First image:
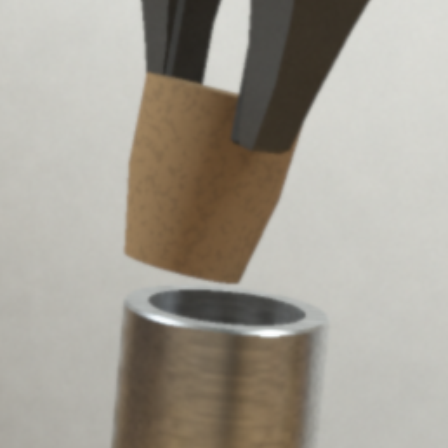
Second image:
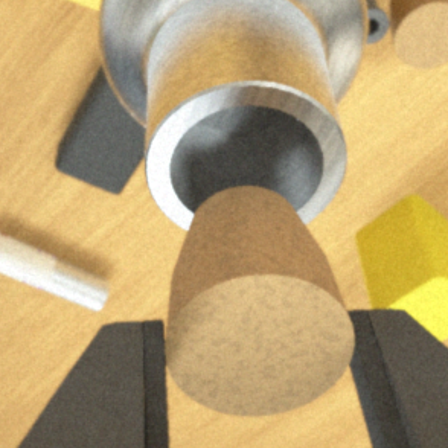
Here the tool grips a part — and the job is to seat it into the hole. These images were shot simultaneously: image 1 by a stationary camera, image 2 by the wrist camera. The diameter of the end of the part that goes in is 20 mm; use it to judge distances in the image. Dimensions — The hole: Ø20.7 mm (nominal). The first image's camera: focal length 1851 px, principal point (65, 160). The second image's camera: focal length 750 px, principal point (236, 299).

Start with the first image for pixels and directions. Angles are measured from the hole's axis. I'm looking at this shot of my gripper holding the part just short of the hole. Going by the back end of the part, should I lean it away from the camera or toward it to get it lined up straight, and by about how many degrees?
Toward the camera, 4°

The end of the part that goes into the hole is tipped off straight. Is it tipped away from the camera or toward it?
toward

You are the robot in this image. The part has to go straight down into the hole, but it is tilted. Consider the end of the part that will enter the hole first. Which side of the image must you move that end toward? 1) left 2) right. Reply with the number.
2

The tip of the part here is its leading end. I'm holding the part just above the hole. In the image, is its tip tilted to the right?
No

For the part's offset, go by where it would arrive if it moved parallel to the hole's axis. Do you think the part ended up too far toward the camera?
Yes

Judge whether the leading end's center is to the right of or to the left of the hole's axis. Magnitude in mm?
Left, 6.3 mm

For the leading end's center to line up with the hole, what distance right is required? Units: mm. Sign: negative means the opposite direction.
+6.3

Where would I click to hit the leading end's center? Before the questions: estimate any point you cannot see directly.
(181, 267)

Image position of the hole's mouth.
(226, 306)

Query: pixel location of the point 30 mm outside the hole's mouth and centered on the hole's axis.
(248, 78)

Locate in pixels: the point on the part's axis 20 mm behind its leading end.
(220, 117)

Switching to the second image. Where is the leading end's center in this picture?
(244, 235)

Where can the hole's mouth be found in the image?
(246, 171)

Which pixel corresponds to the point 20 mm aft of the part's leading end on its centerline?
(257, 332)

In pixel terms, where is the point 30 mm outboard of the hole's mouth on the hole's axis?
(264, 350)

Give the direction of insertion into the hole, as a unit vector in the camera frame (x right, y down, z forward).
[-0.06, -0.75, 0.66]

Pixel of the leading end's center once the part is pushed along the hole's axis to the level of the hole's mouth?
(242, 210)

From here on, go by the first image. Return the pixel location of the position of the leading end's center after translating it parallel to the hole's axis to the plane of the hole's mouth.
(178, 306)

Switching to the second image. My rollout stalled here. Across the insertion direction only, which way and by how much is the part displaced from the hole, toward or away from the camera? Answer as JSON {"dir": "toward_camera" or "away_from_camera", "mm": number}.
{"dir": "away_from_camera", "mm": 6.7}

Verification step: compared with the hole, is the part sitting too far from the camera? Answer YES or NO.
YES
